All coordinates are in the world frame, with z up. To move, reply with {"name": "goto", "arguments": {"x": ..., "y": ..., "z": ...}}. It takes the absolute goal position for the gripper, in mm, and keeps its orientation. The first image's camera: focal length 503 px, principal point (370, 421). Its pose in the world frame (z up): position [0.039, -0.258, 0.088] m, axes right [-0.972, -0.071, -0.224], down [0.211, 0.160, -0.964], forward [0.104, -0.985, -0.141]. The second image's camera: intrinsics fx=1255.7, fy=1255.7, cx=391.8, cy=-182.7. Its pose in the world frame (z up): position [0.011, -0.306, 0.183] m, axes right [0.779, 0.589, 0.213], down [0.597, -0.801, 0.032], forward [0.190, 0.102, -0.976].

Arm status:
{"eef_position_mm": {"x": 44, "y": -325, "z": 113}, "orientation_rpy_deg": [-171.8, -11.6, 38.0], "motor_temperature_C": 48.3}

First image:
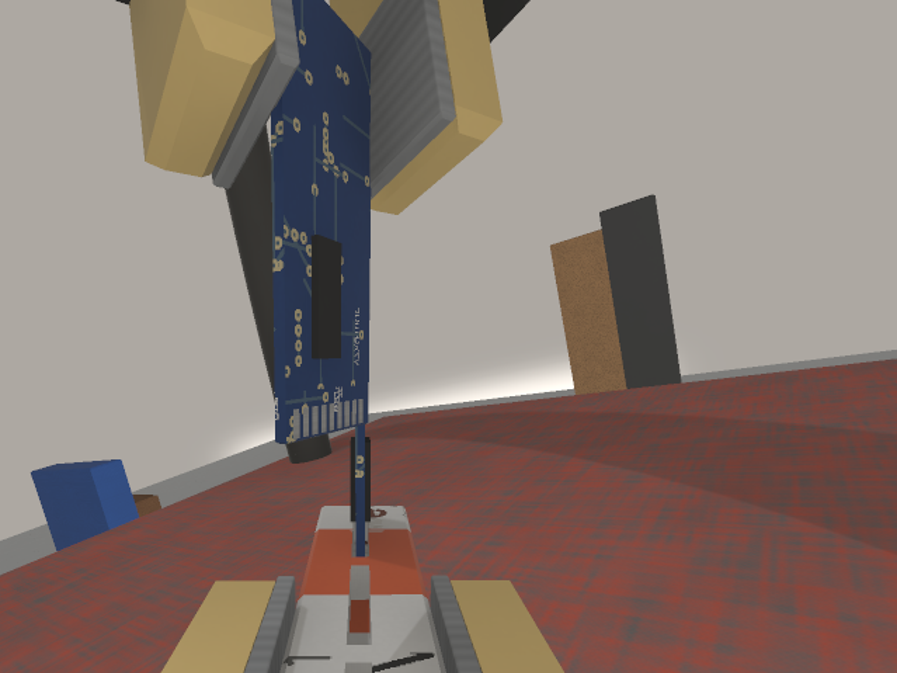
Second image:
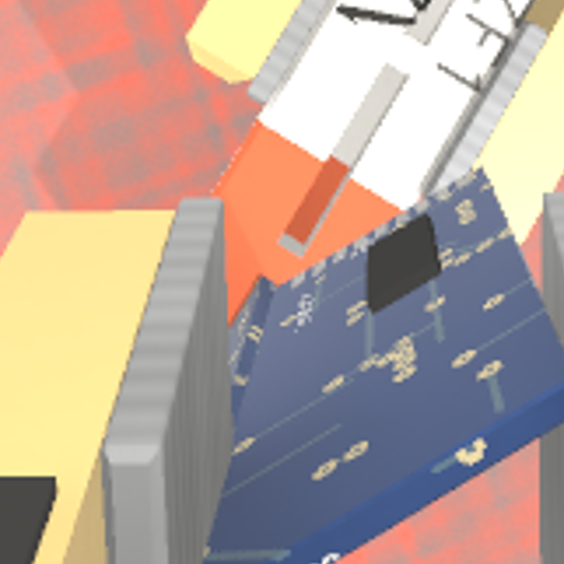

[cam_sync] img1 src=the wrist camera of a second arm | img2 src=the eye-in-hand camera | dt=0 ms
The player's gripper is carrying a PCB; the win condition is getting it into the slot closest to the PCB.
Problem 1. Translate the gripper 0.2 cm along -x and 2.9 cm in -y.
{"name": "goto", "arguments": {"x": 42, "y": -354, "z": 113}}
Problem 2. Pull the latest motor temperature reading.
48.3 C
